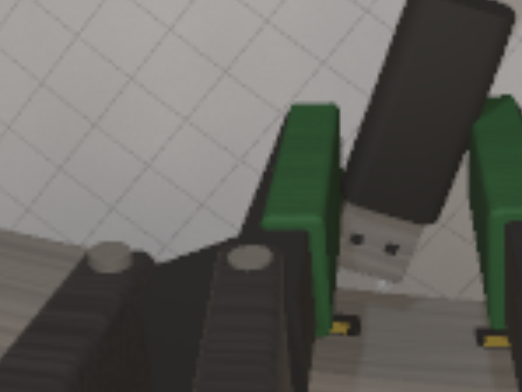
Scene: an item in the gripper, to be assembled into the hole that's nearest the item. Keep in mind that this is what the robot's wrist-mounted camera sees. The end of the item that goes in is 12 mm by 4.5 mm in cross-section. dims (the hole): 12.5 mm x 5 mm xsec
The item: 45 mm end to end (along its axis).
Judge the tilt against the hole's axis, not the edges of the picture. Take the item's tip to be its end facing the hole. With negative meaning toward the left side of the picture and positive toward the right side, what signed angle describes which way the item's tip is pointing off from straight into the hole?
-12°
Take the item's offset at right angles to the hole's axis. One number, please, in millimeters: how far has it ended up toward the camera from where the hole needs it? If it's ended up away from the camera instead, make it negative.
-3.0 mm
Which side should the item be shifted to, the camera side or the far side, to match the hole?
The camera side, 3.0 mm.
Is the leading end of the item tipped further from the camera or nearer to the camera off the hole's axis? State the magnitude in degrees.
1° nearer
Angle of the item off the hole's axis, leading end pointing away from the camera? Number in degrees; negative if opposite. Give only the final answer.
-1
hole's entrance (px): (316, 321)
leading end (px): (362, 267)
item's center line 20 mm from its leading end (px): (405, 156)
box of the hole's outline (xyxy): [273, 307, 358, 335]
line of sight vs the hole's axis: 56°
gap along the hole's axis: 9.1 mm
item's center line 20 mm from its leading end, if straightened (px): (378, 151)
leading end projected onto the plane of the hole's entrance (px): (355, 316)
